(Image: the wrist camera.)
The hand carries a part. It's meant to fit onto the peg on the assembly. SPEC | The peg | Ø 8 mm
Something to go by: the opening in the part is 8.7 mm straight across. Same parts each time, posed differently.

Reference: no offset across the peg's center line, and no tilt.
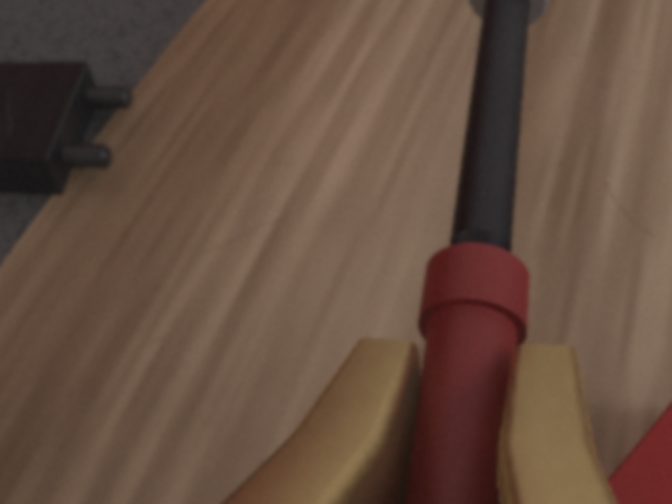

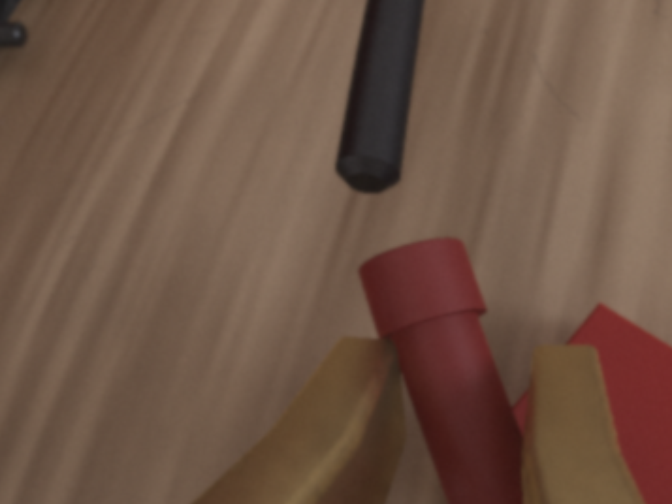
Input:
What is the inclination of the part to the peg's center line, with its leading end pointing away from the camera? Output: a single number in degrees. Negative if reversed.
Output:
-10
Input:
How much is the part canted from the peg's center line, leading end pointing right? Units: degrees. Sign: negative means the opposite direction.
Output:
-23
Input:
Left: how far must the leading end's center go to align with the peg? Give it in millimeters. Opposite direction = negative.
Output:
6
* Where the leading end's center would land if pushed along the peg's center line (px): (415, 207)
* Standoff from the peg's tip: 7 mm

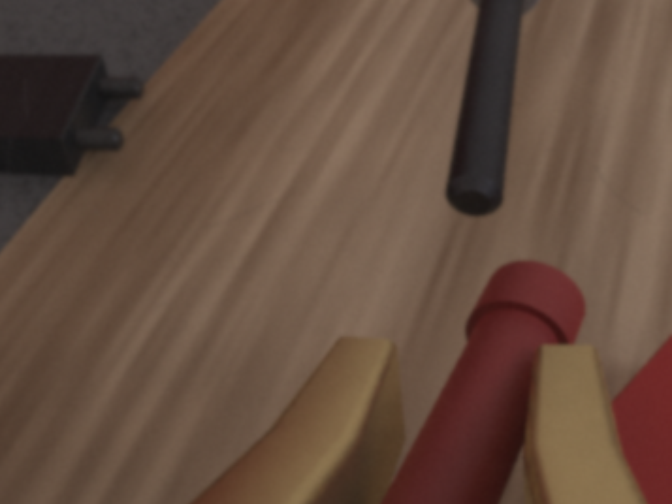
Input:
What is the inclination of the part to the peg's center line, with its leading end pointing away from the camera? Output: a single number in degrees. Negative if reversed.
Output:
9
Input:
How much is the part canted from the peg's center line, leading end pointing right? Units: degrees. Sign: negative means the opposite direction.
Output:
14
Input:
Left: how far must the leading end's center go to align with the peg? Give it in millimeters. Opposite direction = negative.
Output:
9
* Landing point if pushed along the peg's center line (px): (539, 229)
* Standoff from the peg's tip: 13 mm

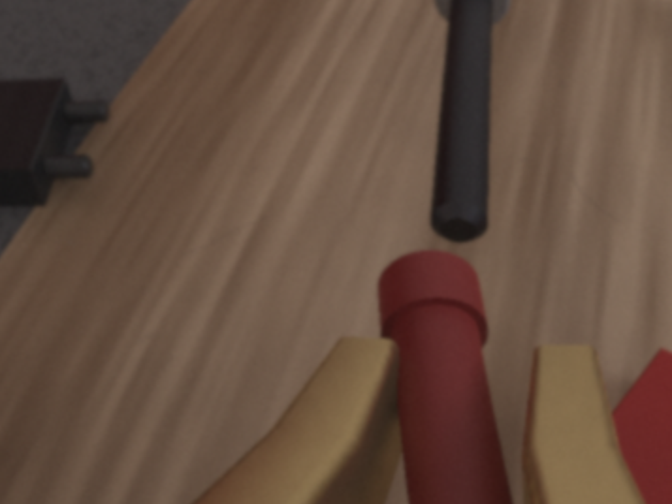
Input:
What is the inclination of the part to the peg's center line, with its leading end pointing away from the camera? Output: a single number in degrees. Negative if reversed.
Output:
7
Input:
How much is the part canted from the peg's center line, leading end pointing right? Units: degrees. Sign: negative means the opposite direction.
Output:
-8
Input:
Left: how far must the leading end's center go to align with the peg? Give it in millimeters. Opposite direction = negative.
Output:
-4
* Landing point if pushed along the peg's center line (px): (432, 231)
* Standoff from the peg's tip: 10 mm

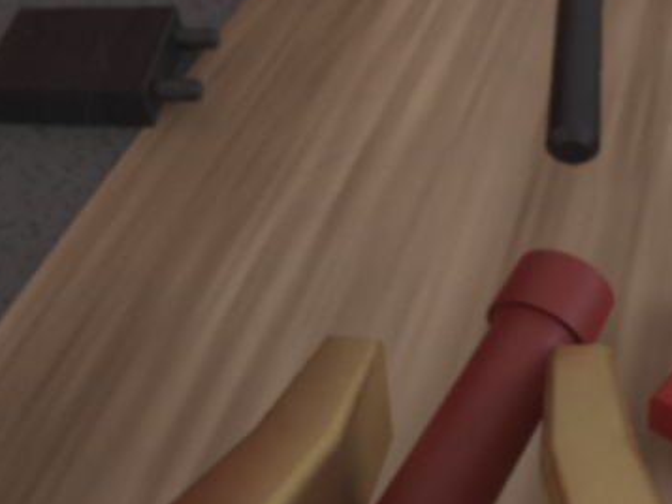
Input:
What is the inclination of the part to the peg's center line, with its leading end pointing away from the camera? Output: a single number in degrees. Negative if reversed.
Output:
-2
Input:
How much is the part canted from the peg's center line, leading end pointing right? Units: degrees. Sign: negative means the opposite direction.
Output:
21
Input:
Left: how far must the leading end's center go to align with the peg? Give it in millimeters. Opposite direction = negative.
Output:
0
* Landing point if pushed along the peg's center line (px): (572, 153)
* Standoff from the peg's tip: 24 mm

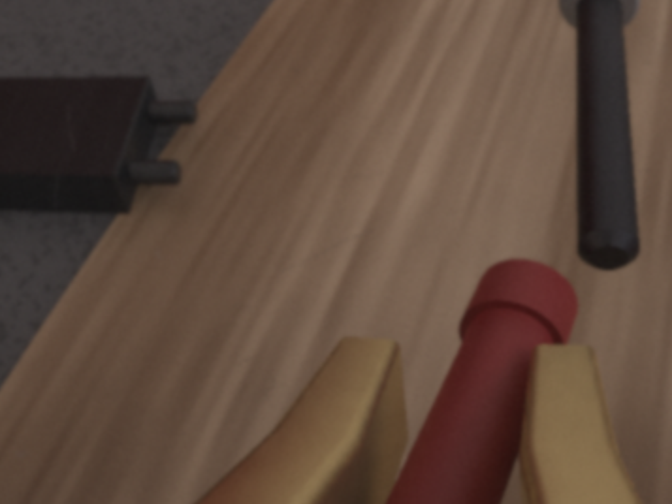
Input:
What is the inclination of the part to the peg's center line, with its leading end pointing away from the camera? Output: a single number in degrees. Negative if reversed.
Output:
12
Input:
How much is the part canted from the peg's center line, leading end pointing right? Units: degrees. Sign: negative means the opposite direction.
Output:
12
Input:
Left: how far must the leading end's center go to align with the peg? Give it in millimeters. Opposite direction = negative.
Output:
-10
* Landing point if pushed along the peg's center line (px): (528, 286)
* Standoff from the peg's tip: 2 mm

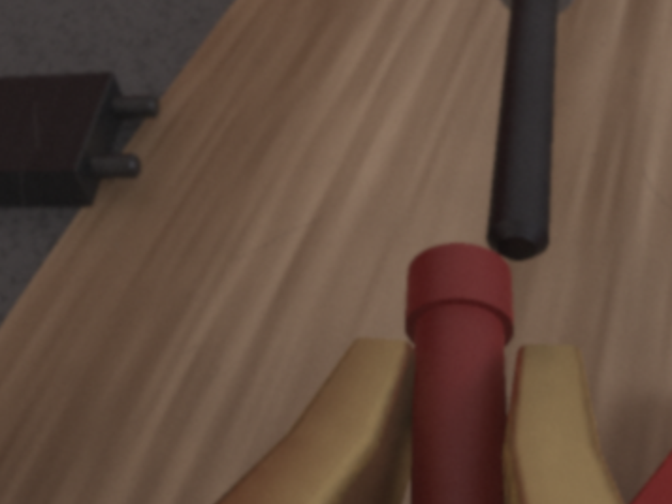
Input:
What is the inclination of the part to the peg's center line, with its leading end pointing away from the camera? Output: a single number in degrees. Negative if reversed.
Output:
1
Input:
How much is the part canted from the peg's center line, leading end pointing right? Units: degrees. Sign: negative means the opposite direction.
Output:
-5
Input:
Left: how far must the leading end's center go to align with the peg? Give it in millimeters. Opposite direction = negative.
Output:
-7
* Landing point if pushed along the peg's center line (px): (460, 261)
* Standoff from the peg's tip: 2 mm

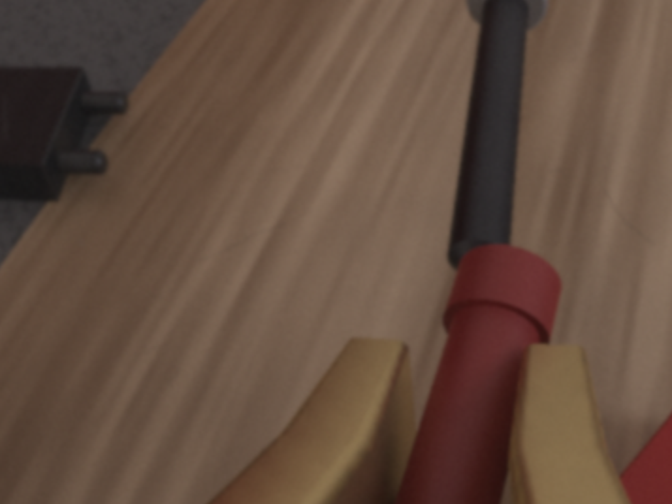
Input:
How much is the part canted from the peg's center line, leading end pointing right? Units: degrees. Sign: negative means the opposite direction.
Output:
9
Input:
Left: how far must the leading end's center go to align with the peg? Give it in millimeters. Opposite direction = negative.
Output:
4
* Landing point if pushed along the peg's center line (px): (511, 270)
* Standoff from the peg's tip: 1 mm
